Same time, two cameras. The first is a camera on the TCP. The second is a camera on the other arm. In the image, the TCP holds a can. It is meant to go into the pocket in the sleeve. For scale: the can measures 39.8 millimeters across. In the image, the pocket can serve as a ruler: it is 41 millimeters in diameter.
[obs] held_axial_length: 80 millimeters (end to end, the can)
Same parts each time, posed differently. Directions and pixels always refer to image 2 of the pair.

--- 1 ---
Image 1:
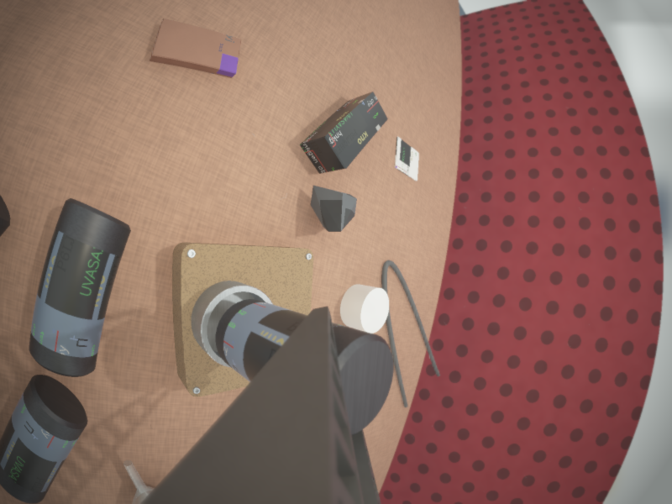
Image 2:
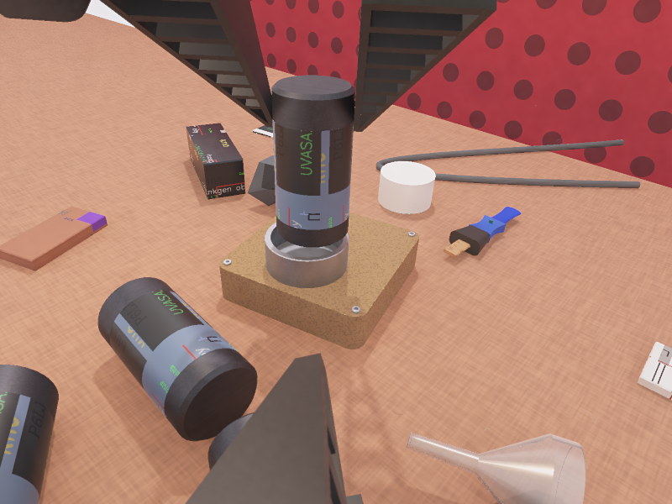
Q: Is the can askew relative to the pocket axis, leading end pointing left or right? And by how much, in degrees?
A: 0°
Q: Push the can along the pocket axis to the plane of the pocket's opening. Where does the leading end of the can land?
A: (312, 236)

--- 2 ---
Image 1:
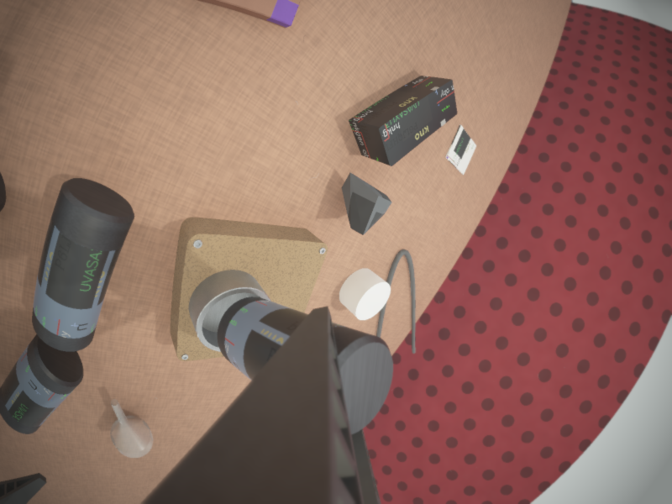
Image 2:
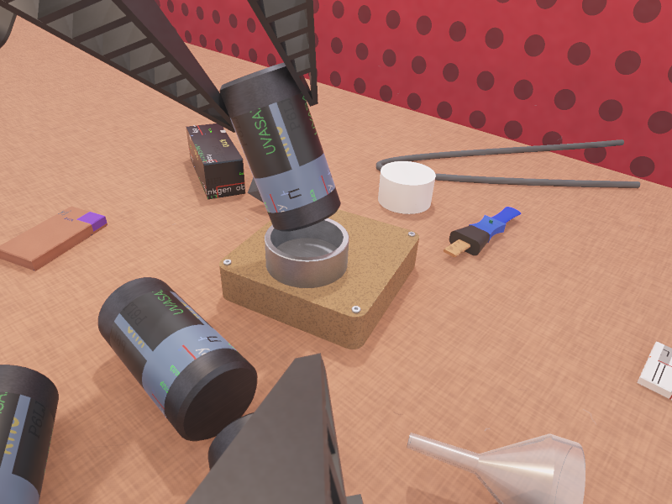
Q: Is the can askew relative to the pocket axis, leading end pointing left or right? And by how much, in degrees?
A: 20° right
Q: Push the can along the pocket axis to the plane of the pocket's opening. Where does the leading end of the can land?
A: (307, 232)

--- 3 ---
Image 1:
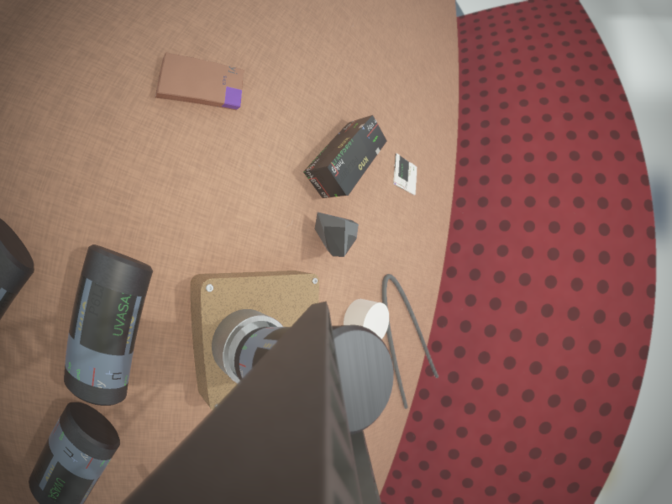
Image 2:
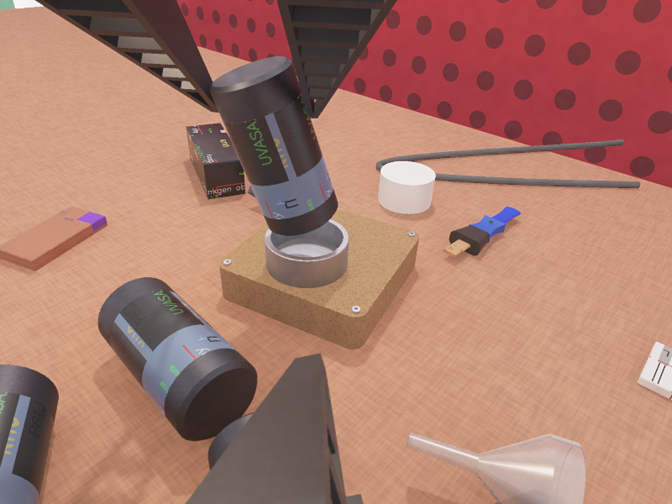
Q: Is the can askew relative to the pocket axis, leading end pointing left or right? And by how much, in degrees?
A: 18° right
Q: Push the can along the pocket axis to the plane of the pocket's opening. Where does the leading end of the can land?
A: (304, 238)

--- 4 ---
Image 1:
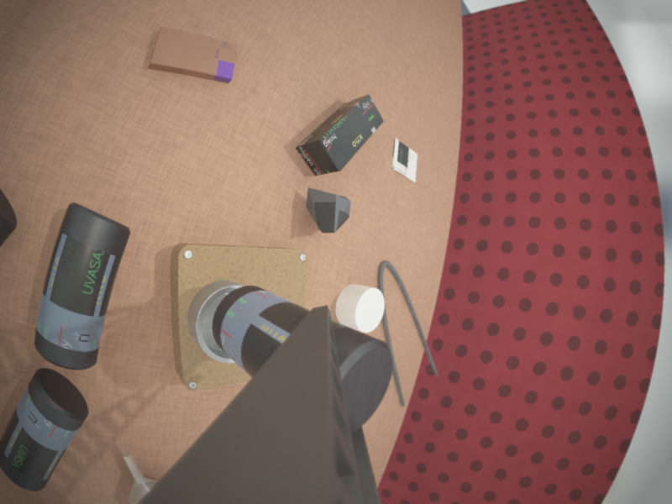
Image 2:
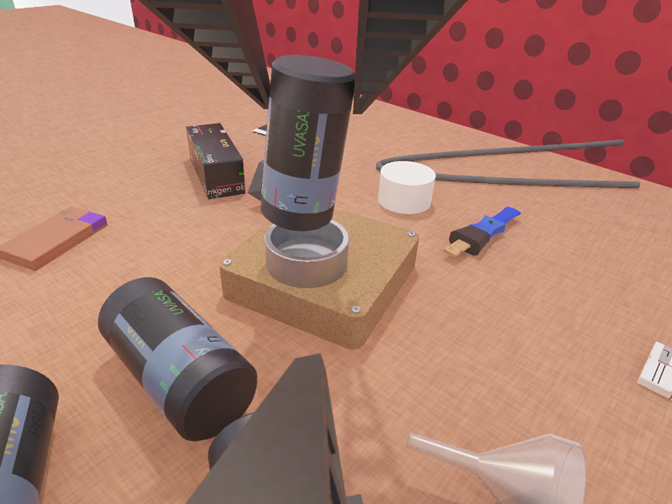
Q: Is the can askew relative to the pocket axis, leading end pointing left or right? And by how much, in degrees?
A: 7° left
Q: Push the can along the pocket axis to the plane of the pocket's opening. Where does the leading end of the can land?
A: (296, 233)

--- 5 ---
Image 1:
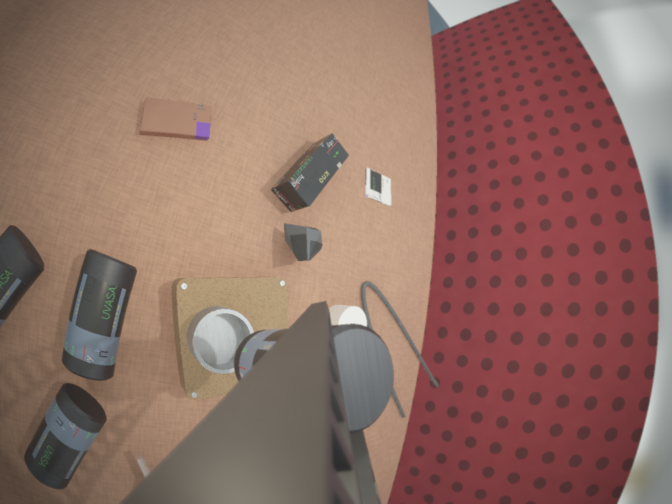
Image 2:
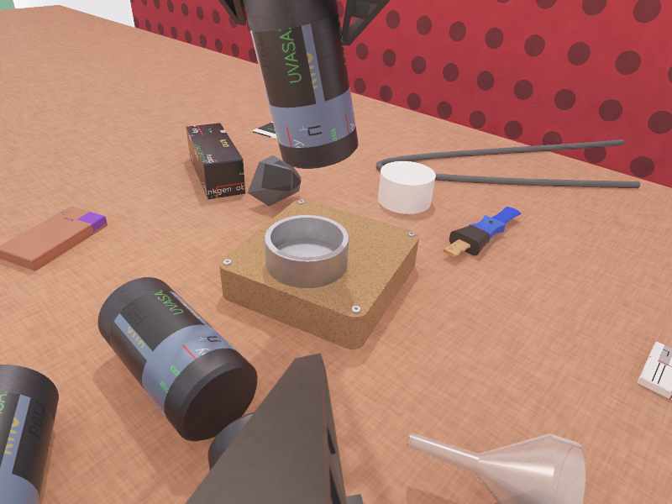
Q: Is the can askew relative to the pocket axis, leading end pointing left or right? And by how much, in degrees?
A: 12° right
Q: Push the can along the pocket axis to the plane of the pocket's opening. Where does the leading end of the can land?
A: (318, 232)

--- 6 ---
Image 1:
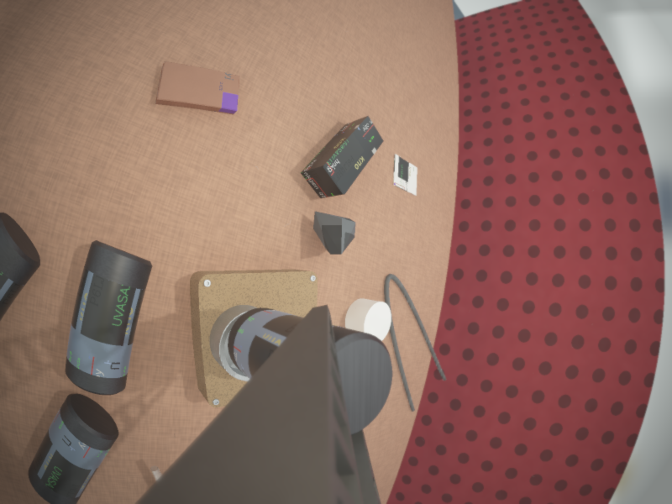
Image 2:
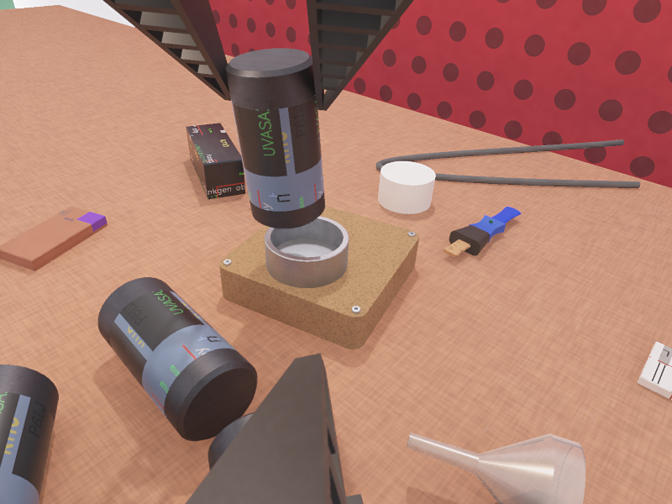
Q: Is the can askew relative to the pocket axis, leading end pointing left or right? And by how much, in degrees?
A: 5° right
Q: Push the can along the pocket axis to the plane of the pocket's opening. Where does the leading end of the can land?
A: (289, 235)
